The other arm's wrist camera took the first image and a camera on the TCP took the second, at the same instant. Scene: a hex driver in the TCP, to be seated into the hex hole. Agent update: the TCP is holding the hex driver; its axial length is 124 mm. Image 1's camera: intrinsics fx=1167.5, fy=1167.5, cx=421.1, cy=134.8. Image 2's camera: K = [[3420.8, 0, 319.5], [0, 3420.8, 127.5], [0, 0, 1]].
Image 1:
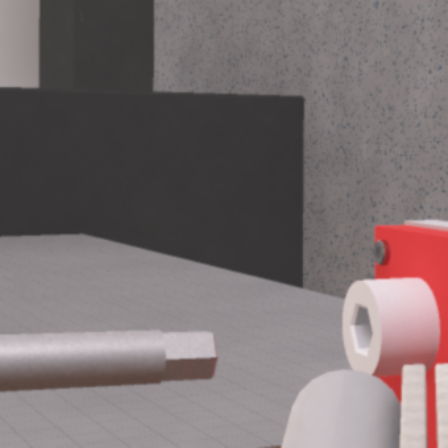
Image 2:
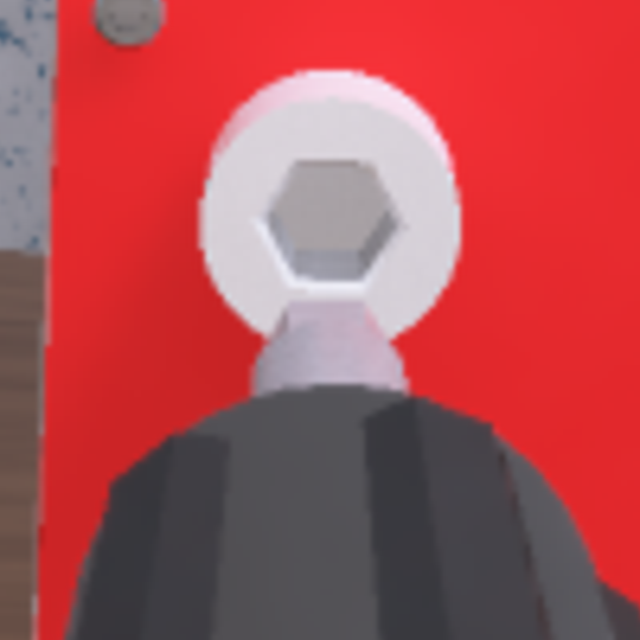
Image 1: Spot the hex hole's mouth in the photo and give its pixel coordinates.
(361, 329)
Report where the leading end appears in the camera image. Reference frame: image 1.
(211, 354)
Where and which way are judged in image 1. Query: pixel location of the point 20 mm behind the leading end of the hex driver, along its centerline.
(104, 359)
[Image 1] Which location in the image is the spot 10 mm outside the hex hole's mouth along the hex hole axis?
(314, 332)
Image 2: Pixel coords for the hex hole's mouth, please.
(330, 225)
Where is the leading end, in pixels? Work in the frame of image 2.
(327, 362)
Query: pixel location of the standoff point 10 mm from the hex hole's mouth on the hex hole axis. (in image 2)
(331, 254)
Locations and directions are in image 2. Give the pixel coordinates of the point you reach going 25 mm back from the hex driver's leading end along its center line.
(330, 451)
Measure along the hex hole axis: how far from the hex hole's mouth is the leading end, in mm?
30.9 mm
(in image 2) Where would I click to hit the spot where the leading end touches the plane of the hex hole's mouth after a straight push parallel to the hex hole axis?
(326, 262)
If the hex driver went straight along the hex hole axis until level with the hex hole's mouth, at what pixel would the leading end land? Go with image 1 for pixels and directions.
(360, 343)
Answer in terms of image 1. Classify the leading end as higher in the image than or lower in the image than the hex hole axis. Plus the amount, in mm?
2.8 mm lower
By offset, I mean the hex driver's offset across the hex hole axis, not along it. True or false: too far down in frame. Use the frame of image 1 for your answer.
True
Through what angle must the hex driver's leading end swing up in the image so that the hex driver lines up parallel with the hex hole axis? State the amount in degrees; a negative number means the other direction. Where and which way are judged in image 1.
2
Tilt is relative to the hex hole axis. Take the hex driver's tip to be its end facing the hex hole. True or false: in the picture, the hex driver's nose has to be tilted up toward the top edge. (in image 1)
True
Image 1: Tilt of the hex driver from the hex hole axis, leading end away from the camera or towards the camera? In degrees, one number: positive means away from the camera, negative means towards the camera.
0
